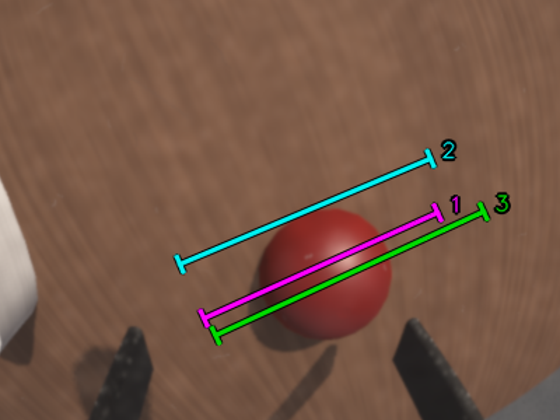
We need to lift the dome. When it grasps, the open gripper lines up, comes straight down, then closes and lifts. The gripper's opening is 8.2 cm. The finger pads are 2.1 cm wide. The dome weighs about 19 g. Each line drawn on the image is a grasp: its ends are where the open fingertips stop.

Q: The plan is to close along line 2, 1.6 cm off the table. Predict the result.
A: The fingers miss it, and close on air.
